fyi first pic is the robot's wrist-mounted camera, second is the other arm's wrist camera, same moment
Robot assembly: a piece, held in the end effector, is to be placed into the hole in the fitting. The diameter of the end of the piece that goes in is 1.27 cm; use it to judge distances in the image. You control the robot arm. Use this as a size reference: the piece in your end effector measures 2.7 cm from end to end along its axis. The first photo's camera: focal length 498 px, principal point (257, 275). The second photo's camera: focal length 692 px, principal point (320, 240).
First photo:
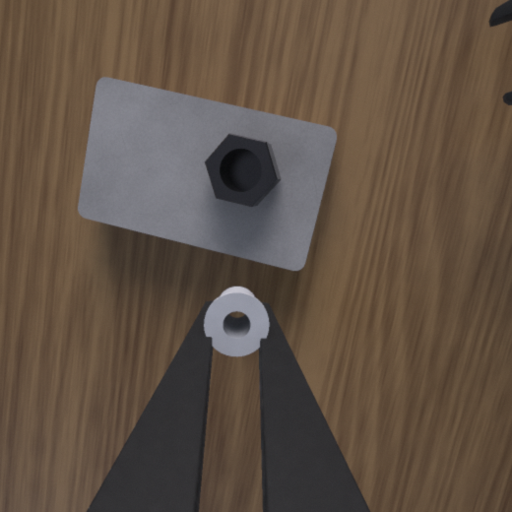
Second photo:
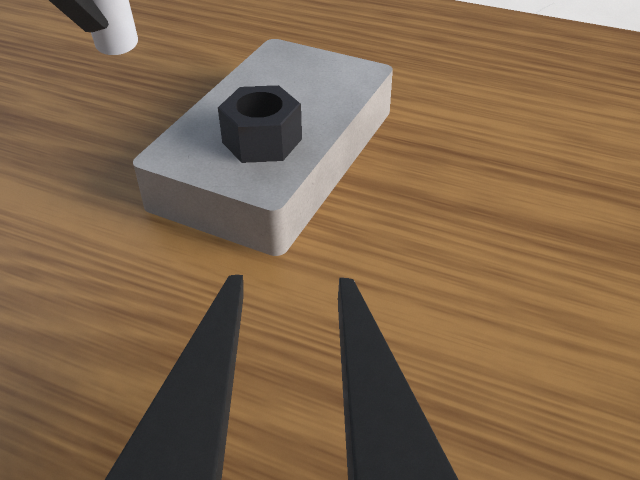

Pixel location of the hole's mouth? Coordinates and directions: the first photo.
(240, 170)
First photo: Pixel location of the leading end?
(237, 306)
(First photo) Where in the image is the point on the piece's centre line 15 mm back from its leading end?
(236, 315)
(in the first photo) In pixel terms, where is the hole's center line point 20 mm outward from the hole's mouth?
(228, 168)
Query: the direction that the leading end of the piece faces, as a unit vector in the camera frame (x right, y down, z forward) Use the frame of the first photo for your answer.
[-0.04, -0.12, 0.99]
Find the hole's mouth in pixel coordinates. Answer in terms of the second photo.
(259, 104)
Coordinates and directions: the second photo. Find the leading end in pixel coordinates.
(116, 41)
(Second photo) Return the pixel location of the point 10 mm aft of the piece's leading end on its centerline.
(108, 12)
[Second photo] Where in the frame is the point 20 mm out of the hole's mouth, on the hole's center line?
(254, 44)
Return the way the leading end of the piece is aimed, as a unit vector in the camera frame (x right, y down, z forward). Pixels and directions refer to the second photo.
[-0.01, 0.58, 0.81]
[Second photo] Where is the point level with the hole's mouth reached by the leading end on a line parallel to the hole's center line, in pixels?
(128, 91)
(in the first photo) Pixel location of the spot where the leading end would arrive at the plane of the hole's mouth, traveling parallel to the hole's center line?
(246, 294)
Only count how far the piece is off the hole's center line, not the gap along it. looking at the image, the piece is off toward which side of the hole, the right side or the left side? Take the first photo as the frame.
the right side
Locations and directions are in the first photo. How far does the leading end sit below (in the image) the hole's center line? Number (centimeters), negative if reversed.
4.27
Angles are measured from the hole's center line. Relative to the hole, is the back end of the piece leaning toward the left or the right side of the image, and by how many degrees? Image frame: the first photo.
Toward the right side, 10 degrees
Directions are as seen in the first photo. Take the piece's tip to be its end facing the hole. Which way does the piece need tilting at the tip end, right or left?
Right
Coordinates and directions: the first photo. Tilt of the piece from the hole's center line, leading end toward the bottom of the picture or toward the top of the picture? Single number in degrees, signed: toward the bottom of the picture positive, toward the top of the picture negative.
4
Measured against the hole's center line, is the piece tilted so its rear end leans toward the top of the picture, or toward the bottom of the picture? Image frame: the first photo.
up
